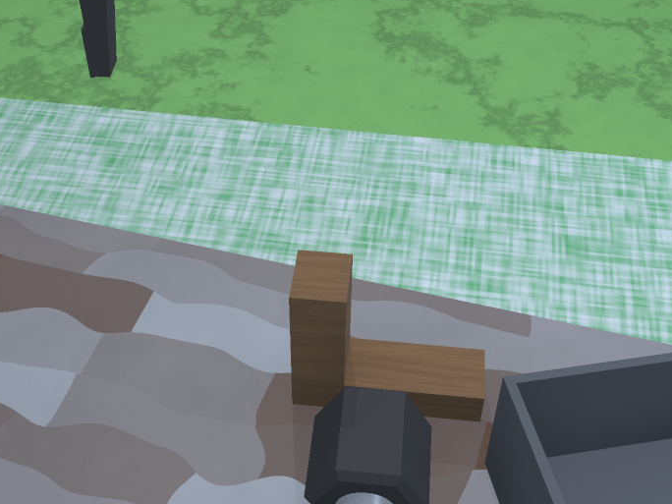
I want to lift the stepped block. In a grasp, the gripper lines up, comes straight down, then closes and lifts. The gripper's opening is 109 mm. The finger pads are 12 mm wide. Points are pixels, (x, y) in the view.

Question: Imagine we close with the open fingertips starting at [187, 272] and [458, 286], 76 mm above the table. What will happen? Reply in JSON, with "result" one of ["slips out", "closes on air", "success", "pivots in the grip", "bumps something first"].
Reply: {"result": "closes on air"}
